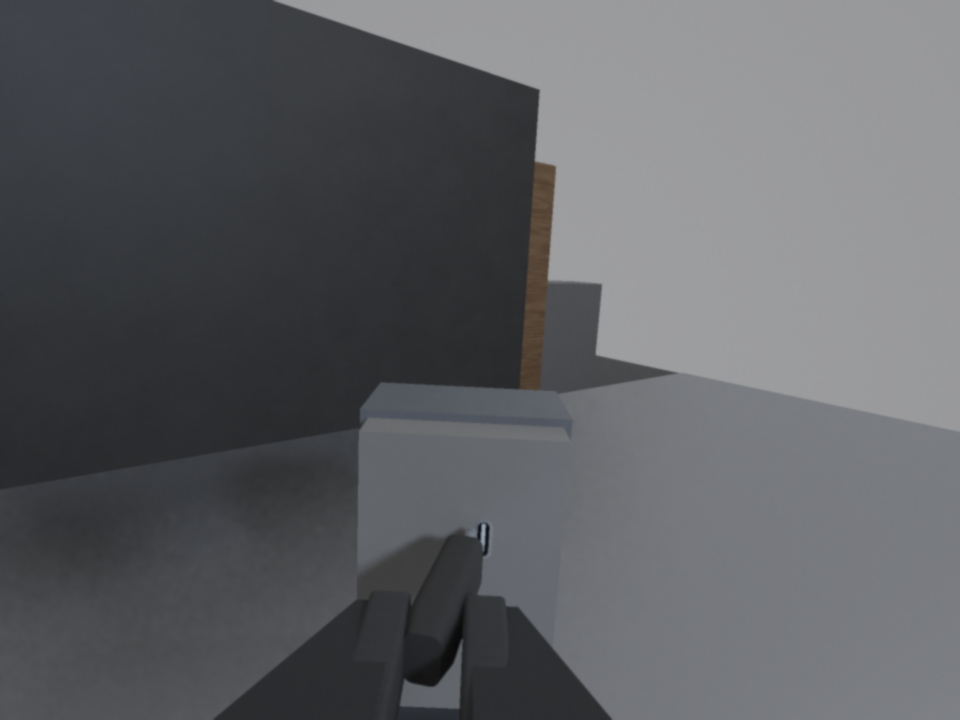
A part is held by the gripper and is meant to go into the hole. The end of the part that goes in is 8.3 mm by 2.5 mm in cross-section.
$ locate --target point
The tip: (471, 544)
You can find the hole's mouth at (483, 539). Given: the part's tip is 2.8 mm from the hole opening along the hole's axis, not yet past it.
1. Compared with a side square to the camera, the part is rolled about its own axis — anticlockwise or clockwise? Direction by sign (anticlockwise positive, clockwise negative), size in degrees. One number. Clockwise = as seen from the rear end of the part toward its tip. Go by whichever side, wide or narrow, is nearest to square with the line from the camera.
18
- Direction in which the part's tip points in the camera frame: [0.20, -0.17, 0.97]

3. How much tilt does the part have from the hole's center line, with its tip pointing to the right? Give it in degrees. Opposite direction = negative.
11

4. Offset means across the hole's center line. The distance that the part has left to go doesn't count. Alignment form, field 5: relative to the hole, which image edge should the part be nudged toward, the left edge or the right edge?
Right edge

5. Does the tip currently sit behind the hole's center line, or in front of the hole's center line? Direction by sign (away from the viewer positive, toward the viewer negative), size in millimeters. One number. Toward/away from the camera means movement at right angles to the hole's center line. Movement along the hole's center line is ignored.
-0.4

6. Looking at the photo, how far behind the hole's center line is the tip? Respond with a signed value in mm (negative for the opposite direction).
-0.4
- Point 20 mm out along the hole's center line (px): (483, 592)

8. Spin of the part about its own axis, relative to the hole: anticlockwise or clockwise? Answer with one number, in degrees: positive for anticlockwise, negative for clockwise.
0
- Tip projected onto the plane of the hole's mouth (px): (471, 537)
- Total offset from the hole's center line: 2.8 mm
